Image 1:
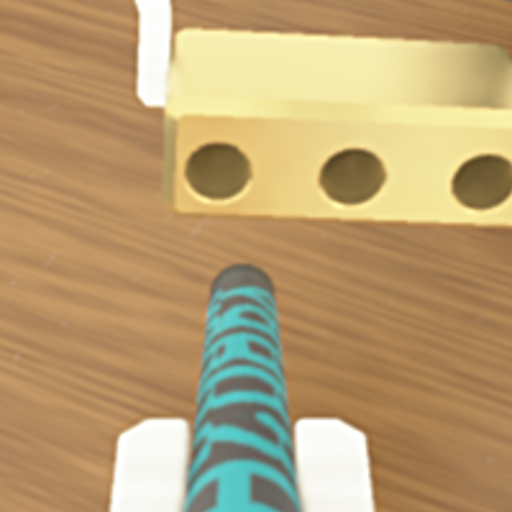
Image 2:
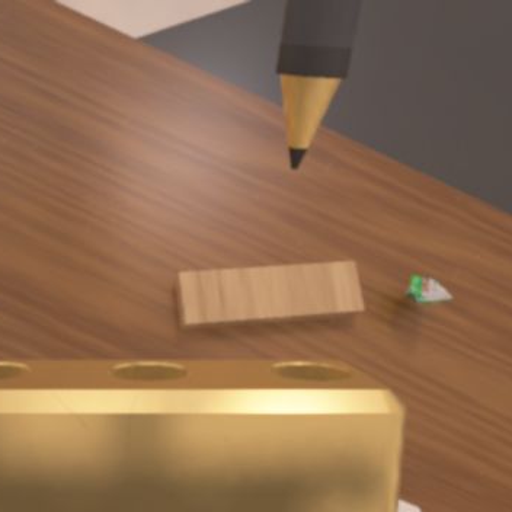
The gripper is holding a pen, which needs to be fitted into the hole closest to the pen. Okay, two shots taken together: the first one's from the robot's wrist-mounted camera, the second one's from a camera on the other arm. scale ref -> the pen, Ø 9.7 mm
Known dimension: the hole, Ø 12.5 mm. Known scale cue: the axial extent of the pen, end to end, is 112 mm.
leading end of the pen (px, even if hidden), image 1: (242, 272)
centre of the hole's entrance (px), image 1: (218, 173)
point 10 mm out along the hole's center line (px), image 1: (218, 200)
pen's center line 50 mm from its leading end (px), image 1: (242, 393)
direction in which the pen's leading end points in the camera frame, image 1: [-0.01, -0.15, 0.99]
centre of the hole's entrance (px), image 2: (310, 370)
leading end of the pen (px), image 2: (294, 168)
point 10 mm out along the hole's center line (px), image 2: (313, 307)
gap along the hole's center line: 30.7 mm
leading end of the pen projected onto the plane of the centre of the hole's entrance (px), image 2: (284, 369)
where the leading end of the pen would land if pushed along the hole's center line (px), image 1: (237, 178)
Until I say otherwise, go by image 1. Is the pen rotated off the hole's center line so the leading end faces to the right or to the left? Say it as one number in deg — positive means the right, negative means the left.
1
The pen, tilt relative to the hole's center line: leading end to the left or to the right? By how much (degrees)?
right, 1°
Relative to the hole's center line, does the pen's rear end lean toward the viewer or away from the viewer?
toward
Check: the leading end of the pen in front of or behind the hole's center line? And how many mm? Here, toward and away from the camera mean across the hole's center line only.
behind, 1.4 mm
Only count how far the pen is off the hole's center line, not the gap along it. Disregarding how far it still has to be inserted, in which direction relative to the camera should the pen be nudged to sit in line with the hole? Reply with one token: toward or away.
toward
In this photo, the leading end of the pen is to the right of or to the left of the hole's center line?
right
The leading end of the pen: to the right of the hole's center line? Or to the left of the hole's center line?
right
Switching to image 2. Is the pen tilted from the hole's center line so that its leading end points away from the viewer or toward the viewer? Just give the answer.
away
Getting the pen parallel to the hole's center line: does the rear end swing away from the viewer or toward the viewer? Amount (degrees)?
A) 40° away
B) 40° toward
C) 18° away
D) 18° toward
C
